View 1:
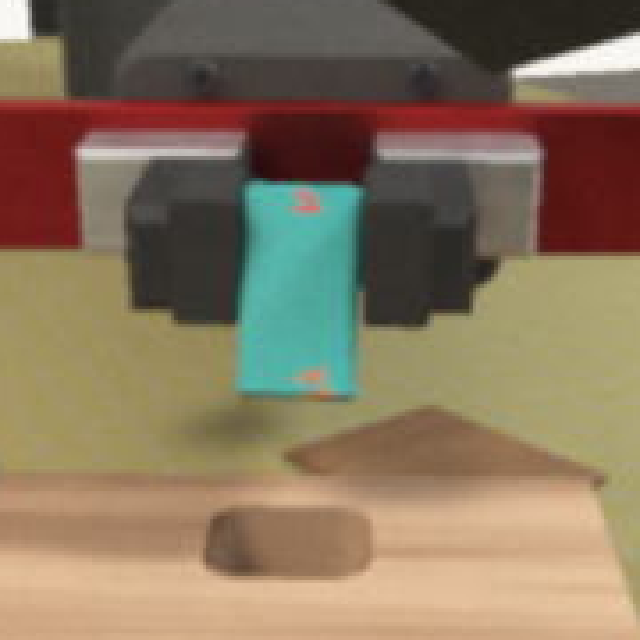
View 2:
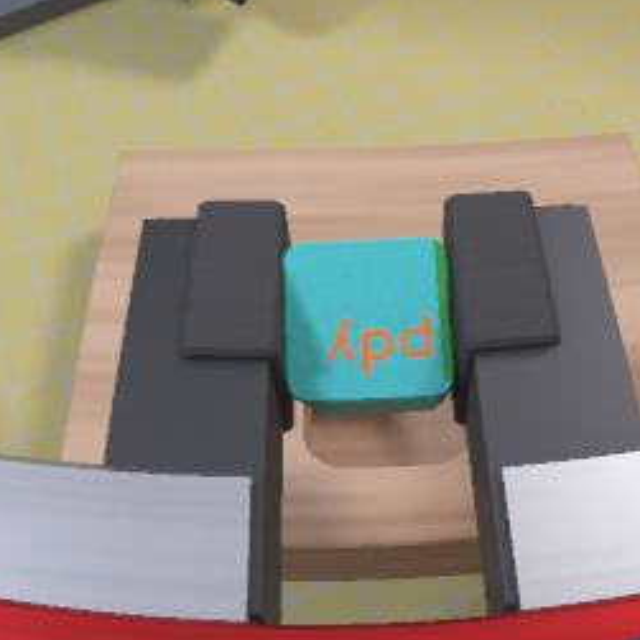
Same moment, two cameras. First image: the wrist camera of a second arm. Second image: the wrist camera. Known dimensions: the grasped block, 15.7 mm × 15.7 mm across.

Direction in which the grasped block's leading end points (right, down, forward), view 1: [-0.04, 1.00, 0.07]
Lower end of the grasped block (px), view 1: (297, 397)
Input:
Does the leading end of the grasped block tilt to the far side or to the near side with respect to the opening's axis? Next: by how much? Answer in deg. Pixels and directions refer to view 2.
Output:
Far side, 23.2°
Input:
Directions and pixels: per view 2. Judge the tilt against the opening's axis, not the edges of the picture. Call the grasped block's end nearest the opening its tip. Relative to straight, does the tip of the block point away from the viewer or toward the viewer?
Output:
away
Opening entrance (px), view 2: (385, 394)
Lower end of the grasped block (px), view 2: (375, 351)
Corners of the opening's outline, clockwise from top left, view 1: (214, 505), (370, 507), (371, 579), (198, 577)
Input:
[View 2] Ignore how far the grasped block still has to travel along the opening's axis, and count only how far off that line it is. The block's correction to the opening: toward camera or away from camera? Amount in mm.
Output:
Away from camera, 4 mm.
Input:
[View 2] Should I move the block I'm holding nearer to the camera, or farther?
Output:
I should move it farther.
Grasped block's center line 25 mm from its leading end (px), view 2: (367, 322)
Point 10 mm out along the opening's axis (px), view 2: (384, 361)
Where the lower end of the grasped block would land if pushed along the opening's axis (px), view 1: (297, 528)
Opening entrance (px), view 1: (288, 540)
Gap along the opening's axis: 20 mm
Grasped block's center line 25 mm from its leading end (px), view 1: (305, 211)
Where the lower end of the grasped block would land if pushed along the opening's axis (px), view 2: (378, 419)
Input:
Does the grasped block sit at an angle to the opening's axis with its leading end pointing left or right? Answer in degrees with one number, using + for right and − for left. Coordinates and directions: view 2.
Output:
1.3
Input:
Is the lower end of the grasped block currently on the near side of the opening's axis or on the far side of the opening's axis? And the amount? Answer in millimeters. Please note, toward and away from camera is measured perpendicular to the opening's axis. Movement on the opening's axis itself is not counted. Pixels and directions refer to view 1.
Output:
Far side, 4 mm
